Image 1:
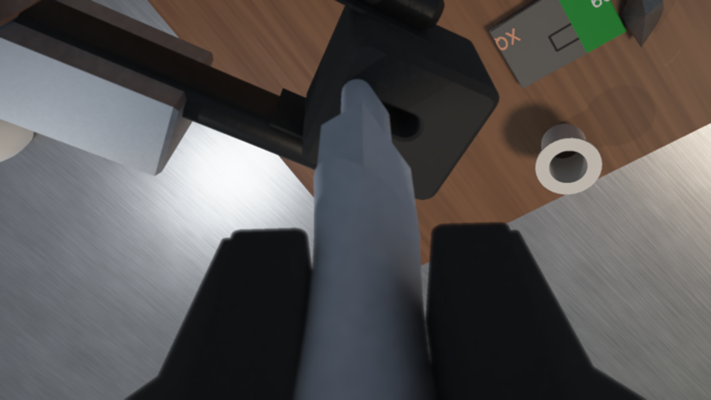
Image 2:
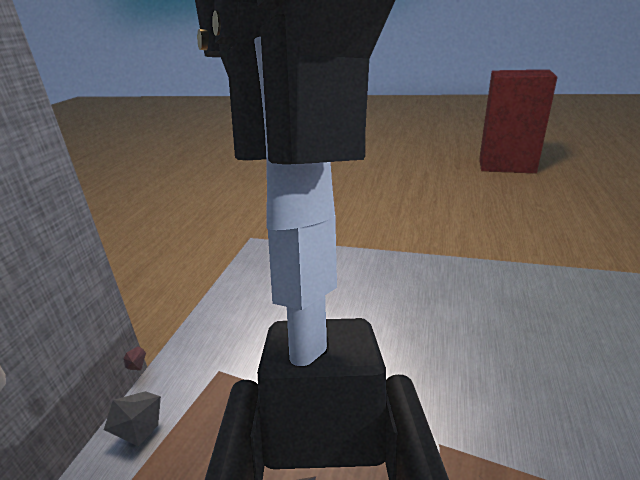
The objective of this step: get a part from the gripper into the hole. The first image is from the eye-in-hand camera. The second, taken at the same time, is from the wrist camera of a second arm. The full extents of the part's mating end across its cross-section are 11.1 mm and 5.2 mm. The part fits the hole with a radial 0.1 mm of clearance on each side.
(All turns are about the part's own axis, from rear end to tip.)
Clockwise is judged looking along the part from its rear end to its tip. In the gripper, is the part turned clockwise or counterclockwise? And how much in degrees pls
31° counterclockwise
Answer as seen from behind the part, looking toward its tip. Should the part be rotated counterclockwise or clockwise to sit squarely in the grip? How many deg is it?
31° clockwise
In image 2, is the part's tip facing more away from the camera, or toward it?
away
